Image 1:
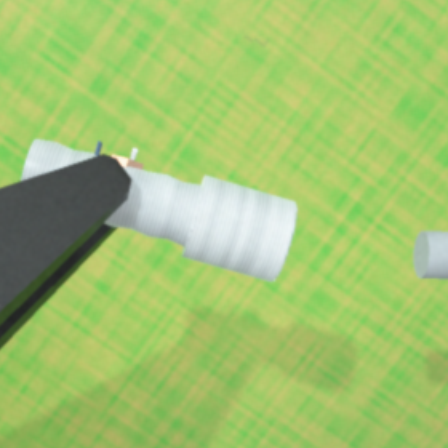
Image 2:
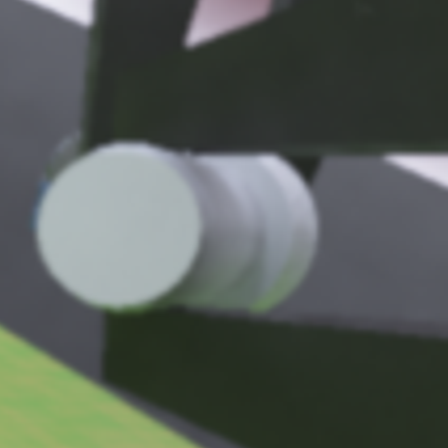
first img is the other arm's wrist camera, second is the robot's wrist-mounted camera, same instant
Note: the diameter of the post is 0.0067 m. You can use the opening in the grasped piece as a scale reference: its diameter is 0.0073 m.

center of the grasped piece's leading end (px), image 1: (284, 242)
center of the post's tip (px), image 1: (421, 254)
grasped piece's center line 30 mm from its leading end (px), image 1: (70, 180)
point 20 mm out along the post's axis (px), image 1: (282, 249)
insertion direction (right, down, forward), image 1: [0.99, 0.03, 0.13]
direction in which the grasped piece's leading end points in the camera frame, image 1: [0.96, 0.27, 0.12]
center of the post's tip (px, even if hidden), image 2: (202, 235)
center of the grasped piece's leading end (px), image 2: (221, 231)
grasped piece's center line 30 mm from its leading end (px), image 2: (137, 228)
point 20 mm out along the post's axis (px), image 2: (231, 250)
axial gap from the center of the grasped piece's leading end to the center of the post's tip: 20 mm
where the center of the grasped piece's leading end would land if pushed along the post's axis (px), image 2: (193, 218)
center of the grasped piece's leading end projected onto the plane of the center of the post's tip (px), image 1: (424, 247)

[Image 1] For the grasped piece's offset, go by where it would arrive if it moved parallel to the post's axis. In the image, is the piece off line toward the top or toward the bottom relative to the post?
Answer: Toward the top

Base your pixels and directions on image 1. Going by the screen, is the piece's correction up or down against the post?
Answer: The correction is down on the screen.

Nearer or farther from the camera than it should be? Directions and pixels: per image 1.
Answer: nearer

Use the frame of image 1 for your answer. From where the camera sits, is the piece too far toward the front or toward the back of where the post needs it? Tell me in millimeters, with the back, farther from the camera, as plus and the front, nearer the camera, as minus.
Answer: -1 mm

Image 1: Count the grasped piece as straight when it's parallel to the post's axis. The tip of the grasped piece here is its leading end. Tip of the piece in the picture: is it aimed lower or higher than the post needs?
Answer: lower

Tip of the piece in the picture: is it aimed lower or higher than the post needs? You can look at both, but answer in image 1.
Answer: lower

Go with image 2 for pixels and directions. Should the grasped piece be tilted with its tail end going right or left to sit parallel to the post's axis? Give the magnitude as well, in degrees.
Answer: right, 13°

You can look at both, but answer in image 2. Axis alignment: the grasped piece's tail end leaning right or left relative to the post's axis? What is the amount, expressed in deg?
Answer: left, 13°
